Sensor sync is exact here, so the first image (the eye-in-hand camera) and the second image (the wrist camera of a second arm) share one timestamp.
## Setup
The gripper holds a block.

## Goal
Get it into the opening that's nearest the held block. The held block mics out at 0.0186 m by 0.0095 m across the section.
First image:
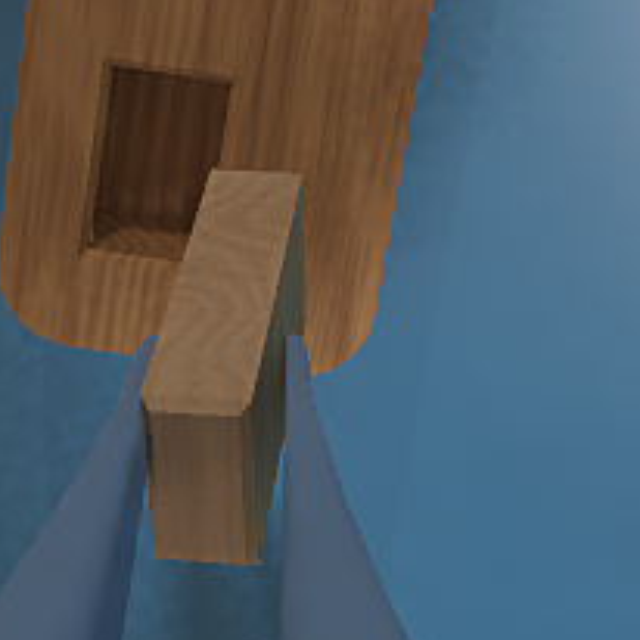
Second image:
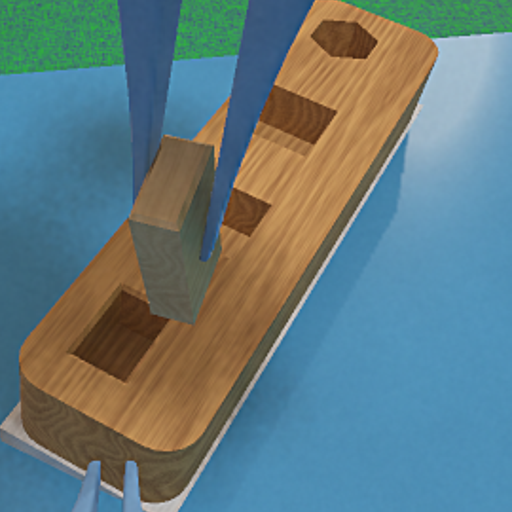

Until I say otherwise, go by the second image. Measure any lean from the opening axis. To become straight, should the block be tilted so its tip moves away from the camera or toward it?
It should be tilted so its tip moves toward the camera.
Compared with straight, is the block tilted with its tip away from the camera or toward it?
It's tilted with its tip away from the camera.
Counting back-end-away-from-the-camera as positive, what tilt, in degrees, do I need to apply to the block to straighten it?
12.9 degrees
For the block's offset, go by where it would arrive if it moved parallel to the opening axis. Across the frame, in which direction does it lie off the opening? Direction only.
right
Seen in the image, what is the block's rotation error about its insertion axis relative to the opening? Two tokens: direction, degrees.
anticlockwise 9.4
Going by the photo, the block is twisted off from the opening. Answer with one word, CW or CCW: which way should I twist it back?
CW
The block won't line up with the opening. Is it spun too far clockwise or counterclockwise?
It's spun 9.4° too far counterclockwise.
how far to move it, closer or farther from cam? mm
farther, 3.4 mm
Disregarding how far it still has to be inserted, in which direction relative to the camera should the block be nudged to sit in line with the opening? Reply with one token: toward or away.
away
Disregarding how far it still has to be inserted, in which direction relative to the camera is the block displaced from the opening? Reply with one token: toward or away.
toward
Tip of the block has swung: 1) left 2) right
2
